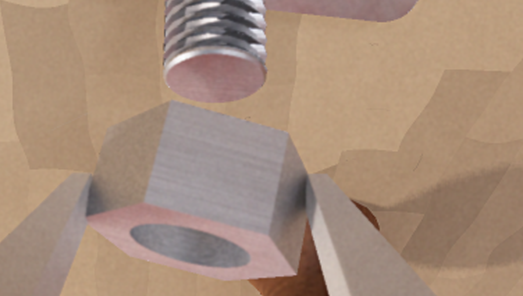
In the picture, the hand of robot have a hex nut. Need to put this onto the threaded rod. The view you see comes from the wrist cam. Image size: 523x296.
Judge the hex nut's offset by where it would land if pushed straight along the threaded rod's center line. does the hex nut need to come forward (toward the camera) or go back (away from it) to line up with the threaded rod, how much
back, 4.3 mm

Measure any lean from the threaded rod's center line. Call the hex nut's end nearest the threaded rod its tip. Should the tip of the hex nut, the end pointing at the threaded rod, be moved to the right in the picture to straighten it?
No
